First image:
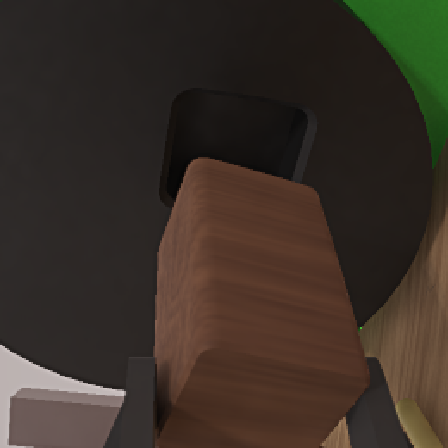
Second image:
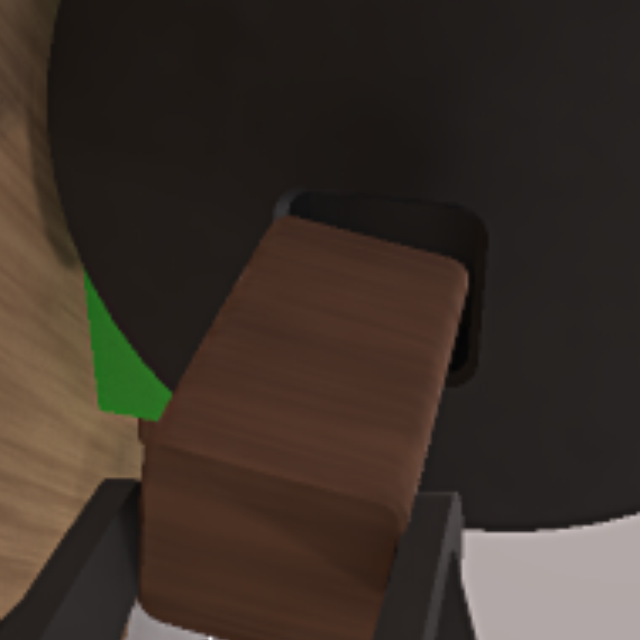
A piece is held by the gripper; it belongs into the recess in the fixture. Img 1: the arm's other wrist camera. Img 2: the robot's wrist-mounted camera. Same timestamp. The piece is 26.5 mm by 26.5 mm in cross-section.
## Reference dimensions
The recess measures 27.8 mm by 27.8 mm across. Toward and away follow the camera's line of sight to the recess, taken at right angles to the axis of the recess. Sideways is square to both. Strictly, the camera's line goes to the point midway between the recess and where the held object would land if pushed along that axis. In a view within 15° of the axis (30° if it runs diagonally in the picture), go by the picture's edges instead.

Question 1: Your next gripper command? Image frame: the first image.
Twist the piece 9° anticlockwise, as seen from its back end. Move the piece 2 mm to the right and 5 mm toward the viewer. Then push it straight in.
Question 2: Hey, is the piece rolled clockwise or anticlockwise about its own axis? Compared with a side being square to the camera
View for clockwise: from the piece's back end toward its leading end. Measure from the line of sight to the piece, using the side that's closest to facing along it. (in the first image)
clockwise
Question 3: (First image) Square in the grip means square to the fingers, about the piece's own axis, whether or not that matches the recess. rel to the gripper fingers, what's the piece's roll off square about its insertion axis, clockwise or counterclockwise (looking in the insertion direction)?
clockwise
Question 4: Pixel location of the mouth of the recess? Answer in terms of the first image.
[235, 159]
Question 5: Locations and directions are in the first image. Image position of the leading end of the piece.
[235, 223]
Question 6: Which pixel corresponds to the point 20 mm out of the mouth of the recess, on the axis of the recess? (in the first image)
[243, 211]
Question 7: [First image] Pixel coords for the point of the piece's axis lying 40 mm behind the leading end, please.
[253, 377]
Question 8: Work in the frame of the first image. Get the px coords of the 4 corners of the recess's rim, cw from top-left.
[181, 93], [313, 113], [282, 218], [164, 203]
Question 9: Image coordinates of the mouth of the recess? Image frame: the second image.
[377, 291]
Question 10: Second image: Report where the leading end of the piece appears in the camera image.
[355, 321]
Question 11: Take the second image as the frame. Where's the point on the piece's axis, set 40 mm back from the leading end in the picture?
[279, 518]
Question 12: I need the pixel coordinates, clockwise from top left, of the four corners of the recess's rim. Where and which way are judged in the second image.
[285, 193], [478, 217], [465, 381], [286, 357]
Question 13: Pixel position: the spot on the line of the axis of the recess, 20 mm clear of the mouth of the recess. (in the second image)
[348, 366]
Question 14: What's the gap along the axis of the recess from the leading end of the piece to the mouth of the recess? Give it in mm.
17 mm
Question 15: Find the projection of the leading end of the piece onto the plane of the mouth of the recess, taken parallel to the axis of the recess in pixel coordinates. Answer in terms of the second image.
[380, 259]
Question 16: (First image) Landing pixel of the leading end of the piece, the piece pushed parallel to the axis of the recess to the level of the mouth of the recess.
[230, 179]
